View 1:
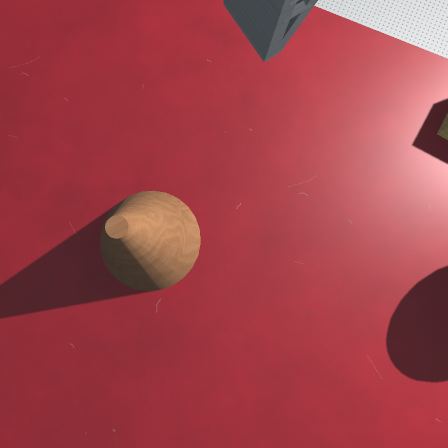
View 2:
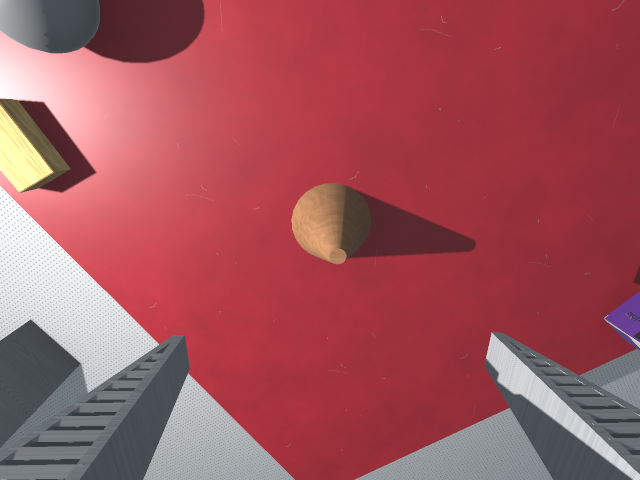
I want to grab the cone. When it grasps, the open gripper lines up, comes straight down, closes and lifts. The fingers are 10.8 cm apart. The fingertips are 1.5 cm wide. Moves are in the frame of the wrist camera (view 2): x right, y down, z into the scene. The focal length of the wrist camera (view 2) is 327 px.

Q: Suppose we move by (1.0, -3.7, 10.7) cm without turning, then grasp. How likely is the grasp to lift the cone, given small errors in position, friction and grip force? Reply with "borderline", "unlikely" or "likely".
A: borderline
